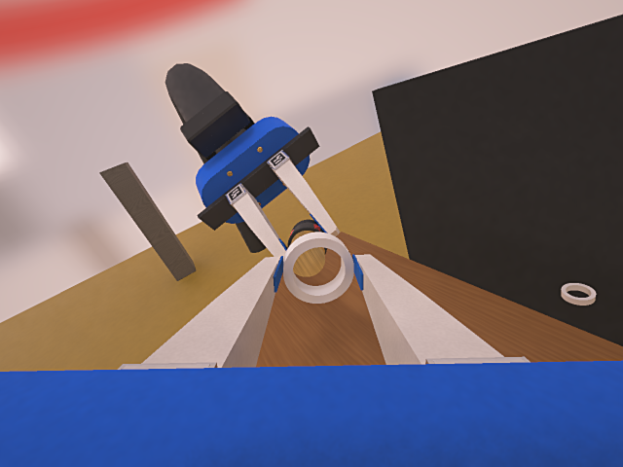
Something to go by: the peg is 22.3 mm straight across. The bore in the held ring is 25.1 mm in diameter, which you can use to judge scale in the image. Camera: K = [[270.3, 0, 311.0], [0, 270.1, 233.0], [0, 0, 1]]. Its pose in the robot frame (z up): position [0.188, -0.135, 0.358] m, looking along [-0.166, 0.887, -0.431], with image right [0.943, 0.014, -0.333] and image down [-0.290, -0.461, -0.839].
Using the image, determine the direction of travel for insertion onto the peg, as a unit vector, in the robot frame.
[-0.08, 0.97, -0.23]
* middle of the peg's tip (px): [306, 259]
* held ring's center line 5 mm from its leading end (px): [318, 267]

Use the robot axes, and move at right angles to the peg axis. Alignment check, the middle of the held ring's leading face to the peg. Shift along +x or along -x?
-x

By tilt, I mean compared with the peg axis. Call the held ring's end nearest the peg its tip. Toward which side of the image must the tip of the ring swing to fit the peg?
Right
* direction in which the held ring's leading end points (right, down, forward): [-0.09, -0.30, 0.95]

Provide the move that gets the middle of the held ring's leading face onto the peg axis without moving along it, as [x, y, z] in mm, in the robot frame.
[-7.1, -1.0, -1.7]
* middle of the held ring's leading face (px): [316, 263]

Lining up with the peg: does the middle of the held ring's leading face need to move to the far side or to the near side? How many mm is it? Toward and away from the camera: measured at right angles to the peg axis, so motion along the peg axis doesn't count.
far side, 4 mm
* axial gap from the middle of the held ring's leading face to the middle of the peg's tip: 19 mm

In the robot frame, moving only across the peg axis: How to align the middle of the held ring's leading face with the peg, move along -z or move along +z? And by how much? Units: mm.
-z, 2 mm
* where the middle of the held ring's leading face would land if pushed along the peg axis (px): [316, 252]
